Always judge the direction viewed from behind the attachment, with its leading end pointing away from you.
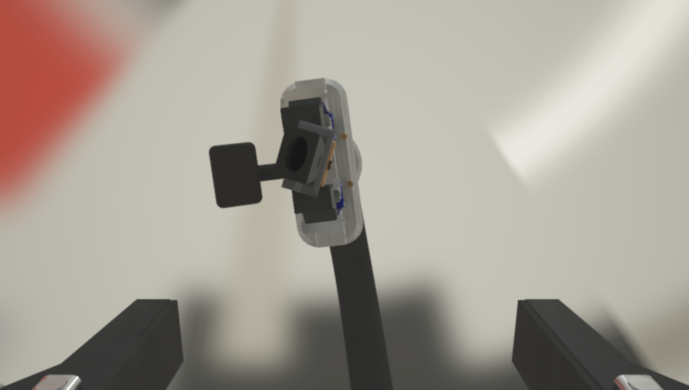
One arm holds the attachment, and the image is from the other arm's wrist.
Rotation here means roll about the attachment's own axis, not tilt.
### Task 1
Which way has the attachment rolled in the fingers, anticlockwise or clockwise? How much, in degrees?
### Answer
Anticlockwise, 24 degrees
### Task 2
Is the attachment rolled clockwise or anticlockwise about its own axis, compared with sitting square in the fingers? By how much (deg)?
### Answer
Anticlockwise, 24 degrees
